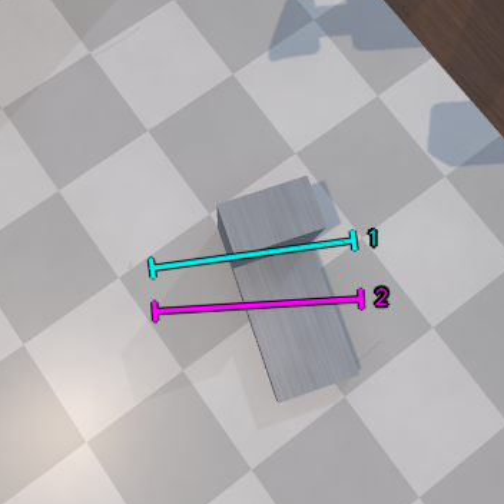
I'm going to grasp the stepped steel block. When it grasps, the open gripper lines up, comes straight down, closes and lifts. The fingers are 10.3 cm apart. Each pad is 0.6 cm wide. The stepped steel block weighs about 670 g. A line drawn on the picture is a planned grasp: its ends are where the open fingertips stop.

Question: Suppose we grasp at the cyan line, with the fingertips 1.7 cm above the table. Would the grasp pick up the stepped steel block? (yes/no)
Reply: yes
